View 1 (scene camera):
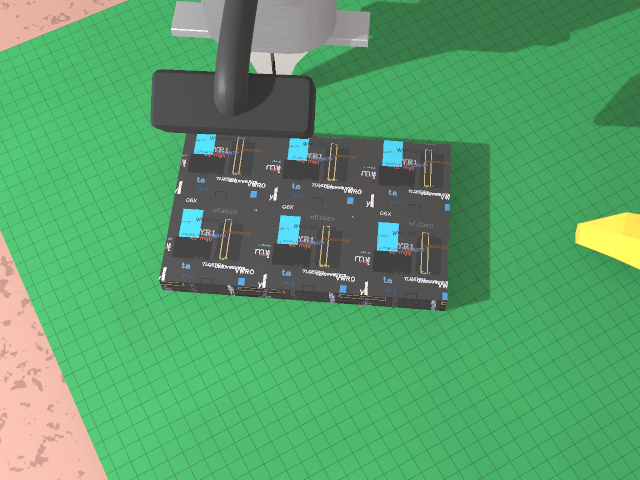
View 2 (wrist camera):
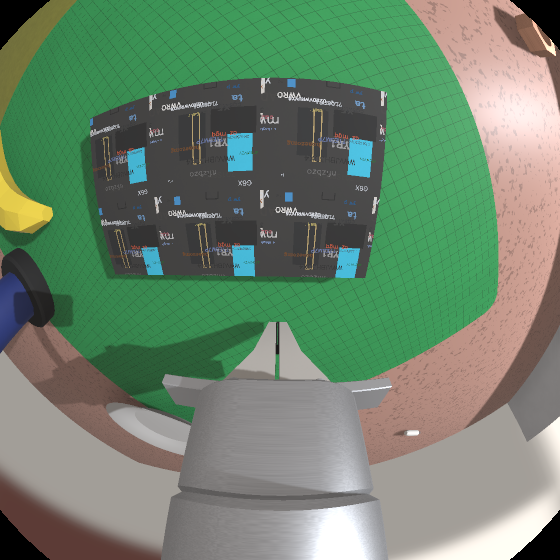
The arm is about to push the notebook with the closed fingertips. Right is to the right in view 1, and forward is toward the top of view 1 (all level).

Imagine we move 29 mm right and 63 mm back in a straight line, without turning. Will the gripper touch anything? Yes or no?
Yes
